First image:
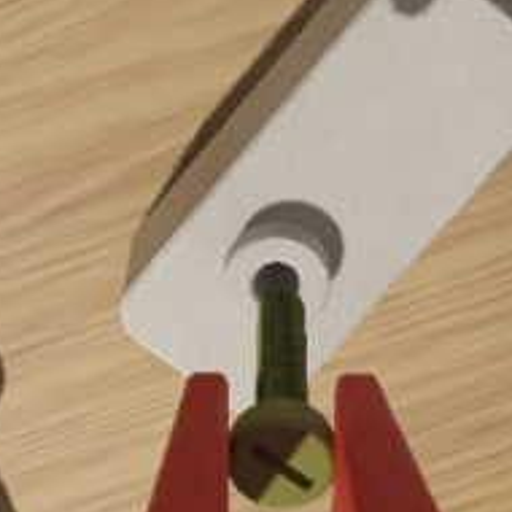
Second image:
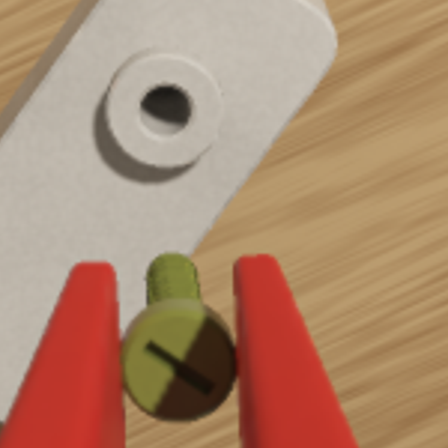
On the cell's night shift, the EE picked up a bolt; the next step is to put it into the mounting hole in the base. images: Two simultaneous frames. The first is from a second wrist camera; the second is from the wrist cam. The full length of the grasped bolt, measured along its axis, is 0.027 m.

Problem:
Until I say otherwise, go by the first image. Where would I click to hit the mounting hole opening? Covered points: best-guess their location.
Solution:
(277, 285)
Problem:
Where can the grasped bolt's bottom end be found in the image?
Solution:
(281, 309)
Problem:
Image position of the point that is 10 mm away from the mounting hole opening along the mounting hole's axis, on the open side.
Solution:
(278, 322)
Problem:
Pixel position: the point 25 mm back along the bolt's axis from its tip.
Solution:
(281, 451)
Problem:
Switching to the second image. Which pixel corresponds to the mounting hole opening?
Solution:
(165, 112)
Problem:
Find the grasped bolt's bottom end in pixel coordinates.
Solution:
(171, 276)
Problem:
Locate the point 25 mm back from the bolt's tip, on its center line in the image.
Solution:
(178, 358)
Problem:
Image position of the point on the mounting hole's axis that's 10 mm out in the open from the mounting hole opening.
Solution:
(165, 139)
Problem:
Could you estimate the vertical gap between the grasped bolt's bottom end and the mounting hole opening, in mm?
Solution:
25.6 mm
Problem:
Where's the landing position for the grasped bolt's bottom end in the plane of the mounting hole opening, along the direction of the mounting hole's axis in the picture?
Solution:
(170, 192)
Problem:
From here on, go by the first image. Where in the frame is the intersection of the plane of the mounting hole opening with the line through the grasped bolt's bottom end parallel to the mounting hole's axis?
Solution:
(276, 214)
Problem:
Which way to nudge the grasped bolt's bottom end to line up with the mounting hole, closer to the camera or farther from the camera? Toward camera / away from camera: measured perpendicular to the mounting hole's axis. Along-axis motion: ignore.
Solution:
farther
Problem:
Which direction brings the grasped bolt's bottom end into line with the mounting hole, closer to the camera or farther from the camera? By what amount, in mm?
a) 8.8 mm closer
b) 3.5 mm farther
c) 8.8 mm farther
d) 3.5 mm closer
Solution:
c
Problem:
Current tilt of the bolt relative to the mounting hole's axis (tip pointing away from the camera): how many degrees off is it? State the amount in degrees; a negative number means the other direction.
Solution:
-5
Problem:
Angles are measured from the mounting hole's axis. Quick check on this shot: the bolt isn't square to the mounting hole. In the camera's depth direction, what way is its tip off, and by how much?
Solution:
Toward the camera, 5°
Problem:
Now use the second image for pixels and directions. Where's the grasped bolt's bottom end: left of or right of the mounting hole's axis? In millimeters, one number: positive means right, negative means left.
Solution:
0.5
